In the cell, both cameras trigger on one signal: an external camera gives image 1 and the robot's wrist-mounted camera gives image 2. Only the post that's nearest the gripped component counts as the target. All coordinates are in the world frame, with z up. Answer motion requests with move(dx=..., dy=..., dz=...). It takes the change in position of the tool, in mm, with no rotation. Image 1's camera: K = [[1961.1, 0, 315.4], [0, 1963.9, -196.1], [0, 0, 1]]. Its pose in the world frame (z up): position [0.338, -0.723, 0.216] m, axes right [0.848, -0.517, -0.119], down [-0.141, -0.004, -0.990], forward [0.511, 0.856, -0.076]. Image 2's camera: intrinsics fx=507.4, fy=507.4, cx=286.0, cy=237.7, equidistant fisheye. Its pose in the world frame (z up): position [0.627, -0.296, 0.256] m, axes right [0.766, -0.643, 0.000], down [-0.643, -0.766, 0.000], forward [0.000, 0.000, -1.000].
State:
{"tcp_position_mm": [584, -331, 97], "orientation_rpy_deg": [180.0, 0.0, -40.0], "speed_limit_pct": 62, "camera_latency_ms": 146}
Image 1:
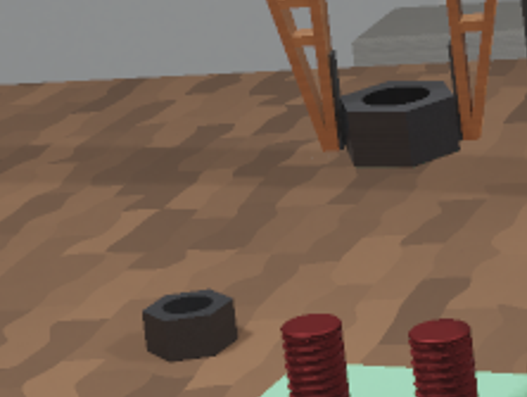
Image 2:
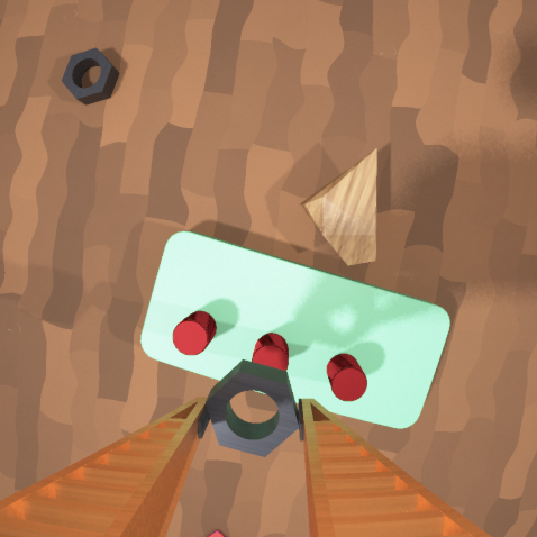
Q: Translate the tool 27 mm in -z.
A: move(dx=0, dy=0, dz=-27)
